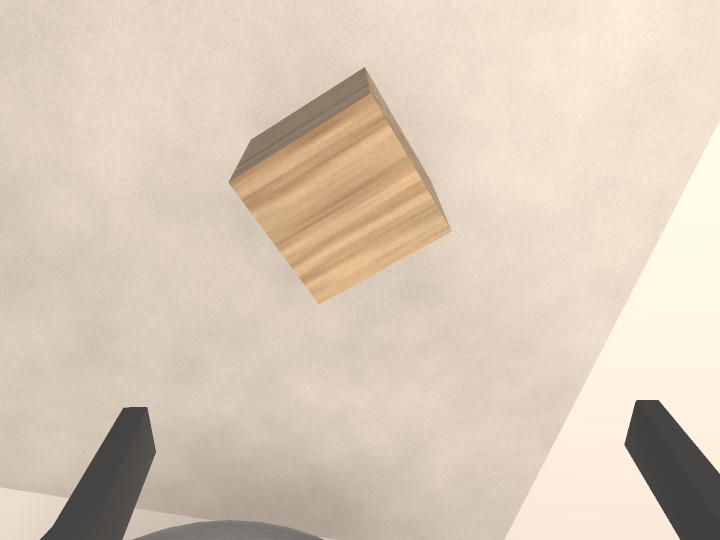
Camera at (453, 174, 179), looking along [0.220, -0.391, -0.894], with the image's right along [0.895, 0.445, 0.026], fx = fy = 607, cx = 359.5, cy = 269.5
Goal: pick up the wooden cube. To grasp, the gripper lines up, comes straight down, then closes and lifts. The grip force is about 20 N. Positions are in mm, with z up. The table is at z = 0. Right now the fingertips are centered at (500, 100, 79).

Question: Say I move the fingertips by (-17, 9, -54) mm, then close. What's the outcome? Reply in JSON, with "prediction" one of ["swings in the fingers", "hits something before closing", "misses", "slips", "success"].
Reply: {"prediction": "slips"}

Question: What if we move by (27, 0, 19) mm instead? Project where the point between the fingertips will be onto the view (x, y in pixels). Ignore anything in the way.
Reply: (522, 536)

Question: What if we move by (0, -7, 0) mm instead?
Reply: (378, 448)

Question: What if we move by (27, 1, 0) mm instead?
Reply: (503, 464)
